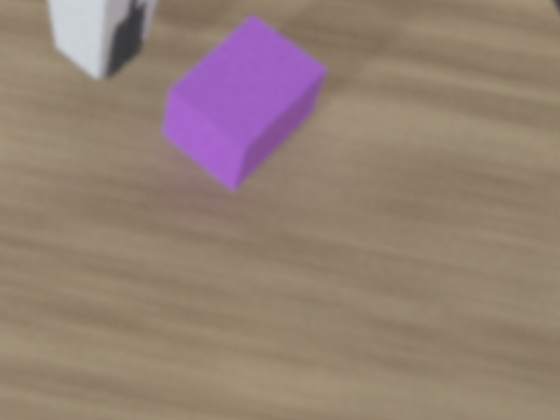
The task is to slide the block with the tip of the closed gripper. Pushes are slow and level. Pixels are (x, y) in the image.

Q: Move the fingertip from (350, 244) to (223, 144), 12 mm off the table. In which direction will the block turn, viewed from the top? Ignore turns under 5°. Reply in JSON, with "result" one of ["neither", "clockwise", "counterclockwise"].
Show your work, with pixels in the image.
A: In the image, it goes mostly left.
The center of mass is at (243, 102). Projected to the push's height, it's at (244, 95).
The push's line passes below the center of mass.
Pushing left, below the center of mass, turns it clockwise.
Answer: {"result": "clockwise"}
